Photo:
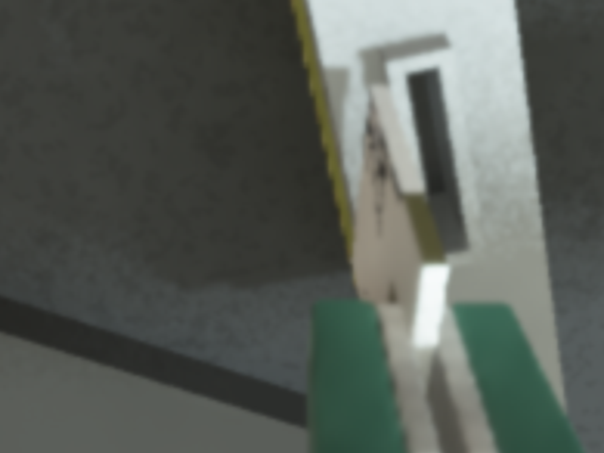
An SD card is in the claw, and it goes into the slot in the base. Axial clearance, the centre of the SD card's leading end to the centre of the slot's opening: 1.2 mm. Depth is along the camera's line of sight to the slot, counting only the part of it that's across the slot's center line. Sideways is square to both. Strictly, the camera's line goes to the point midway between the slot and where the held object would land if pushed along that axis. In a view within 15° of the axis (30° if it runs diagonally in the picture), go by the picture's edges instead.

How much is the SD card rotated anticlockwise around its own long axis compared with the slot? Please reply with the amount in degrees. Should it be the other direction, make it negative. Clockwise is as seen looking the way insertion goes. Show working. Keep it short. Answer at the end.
Across its leading end, its midline runs from [360, 176] to [378, 176]
Matched to the slot, that would run from [360, 178] to [378, 174]
So it's rolled about 15° clockwise
So: -15
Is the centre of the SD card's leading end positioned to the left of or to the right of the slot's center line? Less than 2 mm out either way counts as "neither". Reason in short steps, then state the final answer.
Leading end at [369, 176], slot at [438, 165]
Gap along the axis ≈ 1.2 mm
Pushed straight in, it lands at [367, 171]
Its miss has a component of 68.6 px to the left
Scale that way ≈ 8.67 px/mm
Offset = 68.6 / 8.67 = 7.9 mm
So: left
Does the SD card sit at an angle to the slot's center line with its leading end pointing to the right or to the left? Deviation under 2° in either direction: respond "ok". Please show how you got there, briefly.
Leading end at [369, 176]
30 mm back along its center line: [416, 358]
If it were straight, that would be at [424, 356]
The difference has a component of 8.3 px to the left
At about 11.12 px/mm, that's 8.3 / 11.12 = 0.7 mm
Its back end leans asin(0.7 / 30) = 1° that way, so its leading end points to the right
So: ok
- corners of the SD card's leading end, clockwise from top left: [369, 84], [388, 85], [369, 261], [351, 260]
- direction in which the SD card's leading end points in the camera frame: [0.02, -0.43, 0.90]
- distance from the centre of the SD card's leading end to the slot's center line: 8.3 mm
